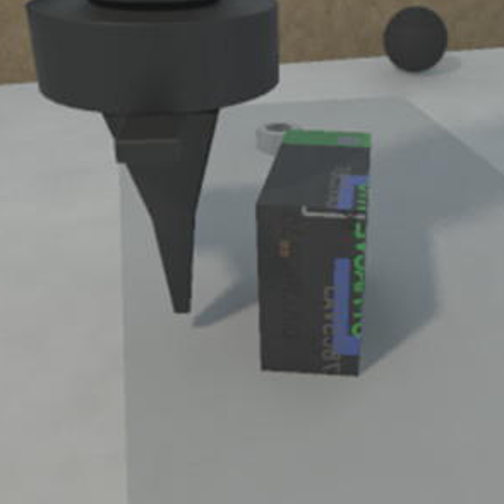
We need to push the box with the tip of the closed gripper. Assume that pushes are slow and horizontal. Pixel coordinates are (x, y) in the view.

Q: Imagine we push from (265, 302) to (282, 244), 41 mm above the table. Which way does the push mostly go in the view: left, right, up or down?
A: up

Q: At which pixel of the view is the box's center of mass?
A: (319, 243)

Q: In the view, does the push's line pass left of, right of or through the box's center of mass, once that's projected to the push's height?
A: Left of it

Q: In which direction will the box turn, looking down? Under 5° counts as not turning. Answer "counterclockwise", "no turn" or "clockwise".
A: clockwise
